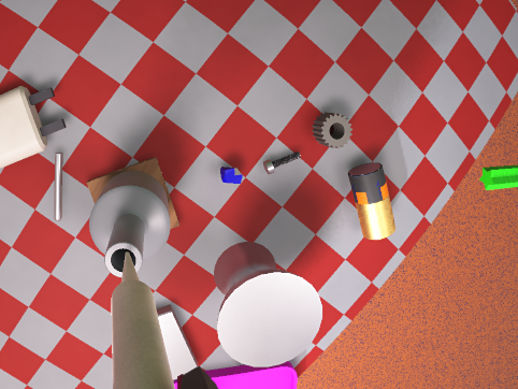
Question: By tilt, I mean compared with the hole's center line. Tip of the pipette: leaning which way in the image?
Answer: Left

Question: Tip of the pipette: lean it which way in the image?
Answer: Right

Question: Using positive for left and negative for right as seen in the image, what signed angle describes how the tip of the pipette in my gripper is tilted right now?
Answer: 5°

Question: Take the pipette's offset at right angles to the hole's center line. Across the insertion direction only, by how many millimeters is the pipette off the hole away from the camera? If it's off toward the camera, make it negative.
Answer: -4.2 mm

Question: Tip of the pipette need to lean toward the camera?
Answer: Yes

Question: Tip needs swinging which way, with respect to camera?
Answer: Toward the camera.

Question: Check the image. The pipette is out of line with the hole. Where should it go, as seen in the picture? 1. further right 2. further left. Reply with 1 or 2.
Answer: 2

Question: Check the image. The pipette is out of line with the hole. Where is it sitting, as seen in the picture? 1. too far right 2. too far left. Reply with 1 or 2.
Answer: 1

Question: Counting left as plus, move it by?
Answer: 1.2 mm
